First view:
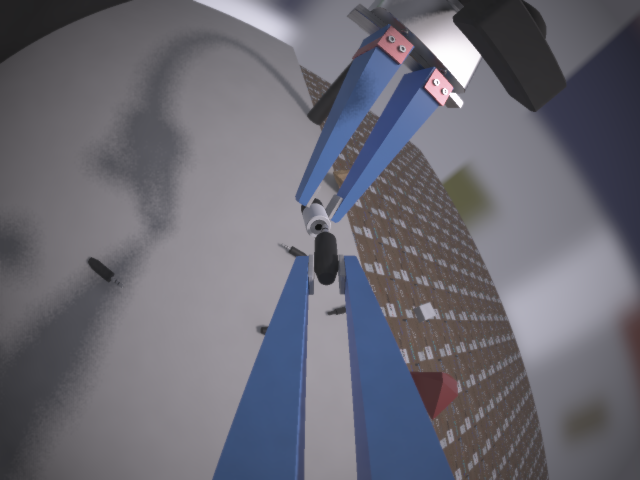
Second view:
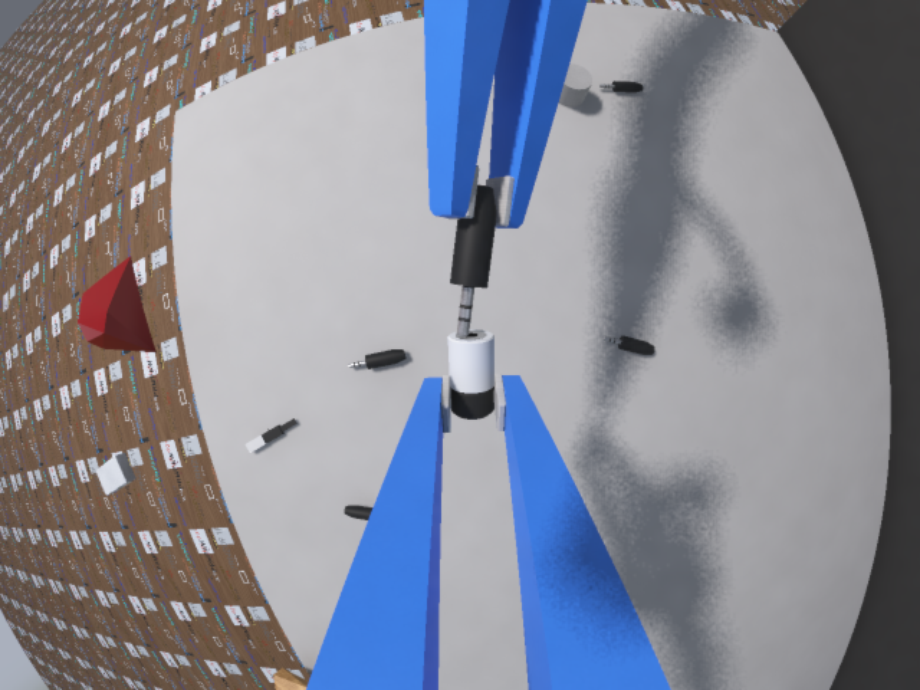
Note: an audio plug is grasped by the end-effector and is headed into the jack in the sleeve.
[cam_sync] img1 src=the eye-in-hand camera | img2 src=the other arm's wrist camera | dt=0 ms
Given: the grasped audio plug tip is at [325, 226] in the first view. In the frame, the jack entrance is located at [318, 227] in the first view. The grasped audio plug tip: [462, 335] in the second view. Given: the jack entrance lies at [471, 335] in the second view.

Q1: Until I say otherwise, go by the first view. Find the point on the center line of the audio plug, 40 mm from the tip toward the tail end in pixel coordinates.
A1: [326, 277]

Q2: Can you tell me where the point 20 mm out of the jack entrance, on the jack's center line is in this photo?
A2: [326, 248]

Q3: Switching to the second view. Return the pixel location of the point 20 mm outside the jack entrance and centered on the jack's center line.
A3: [469, 264]

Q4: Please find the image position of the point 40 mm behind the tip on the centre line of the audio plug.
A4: [480, 191]

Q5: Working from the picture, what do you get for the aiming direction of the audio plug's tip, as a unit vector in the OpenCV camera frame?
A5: [-0.12, 0.96, 0.24]

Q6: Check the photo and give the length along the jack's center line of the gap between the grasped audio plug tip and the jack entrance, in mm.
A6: 1 mm

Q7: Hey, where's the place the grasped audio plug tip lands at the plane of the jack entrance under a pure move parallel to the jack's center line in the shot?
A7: [462, 337]

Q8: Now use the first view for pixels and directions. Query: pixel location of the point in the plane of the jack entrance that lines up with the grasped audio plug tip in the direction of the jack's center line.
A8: [324, 225]

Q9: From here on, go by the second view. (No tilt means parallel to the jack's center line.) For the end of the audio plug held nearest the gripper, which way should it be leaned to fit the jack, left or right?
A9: left

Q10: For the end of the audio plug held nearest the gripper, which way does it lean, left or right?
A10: right

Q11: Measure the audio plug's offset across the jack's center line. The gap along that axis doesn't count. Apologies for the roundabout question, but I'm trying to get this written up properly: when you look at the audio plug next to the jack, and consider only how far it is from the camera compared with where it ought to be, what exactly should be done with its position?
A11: Move it farther from the camera

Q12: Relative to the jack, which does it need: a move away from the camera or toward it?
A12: away

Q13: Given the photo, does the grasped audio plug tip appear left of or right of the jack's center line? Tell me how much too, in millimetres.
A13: Left, 2 mm

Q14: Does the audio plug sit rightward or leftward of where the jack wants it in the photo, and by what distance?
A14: Leftward, 2 mm

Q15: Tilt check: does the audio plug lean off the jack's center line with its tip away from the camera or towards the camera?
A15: Towards
